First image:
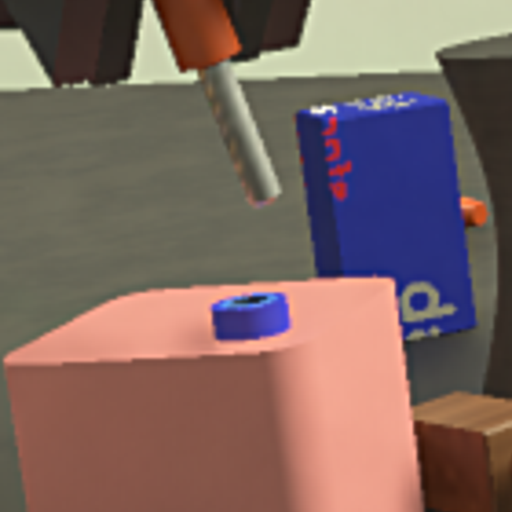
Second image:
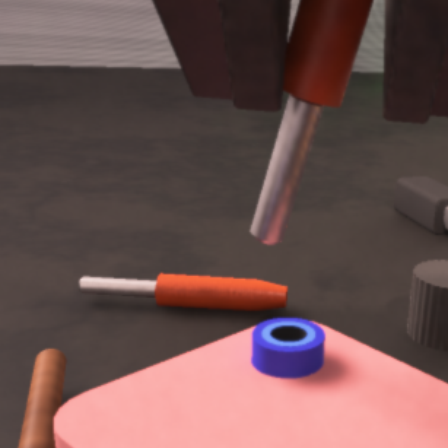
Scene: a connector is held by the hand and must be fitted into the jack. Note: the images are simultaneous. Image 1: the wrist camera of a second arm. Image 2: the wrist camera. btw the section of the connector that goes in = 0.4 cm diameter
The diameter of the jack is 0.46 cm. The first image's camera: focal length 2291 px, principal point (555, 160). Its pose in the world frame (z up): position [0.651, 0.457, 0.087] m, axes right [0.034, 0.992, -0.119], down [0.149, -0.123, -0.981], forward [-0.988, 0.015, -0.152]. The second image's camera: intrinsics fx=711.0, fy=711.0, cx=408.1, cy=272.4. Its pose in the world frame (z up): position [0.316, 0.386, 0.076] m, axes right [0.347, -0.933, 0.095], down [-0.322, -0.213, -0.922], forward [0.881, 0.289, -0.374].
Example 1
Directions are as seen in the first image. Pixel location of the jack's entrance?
(248, 301)
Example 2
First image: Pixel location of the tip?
(266, 201)
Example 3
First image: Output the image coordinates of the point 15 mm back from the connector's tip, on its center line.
(219, 83)
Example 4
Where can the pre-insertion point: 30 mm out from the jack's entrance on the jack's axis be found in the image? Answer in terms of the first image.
(212, 49)
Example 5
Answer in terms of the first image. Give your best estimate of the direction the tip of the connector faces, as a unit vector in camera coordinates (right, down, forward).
[0.33, 0.91, 0.26]
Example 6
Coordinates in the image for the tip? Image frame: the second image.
(265, 239)
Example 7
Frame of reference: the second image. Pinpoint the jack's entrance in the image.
(288, 333)
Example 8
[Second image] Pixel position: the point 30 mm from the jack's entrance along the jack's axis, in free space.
(297, 88)
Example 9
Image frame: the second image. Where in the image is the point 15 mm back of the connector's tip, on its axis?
(300, 120)
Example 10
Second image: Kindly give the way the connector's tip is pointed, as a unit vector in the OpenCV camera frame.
[-0.33, 0.88, 0.33]
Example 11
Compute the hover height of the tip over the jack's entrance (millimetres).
11.6
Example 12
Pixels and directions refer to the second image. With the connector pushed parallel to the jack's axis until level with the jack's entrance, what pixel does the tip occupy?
(263, 325)
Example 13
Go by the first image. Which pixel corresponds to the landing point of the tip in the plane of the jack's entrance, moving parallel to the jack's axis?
(280, 298)
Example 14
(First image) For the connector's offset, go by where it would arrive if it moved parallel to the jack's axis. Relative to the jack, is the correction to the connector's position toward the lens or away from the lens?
Away from the lens
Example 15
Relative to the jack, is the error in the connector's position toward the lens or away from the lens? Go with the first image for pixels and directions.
Toward the lens
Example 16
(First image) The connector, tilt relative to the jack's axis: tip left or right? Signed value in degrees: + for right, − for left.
13.4
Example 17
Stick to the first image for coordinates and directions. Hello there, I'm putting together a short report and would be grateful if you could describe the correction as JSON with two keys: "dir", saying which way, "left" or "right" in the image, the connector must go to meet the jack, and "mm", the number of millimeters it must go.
{"dir": "left", "mm": 3.7}
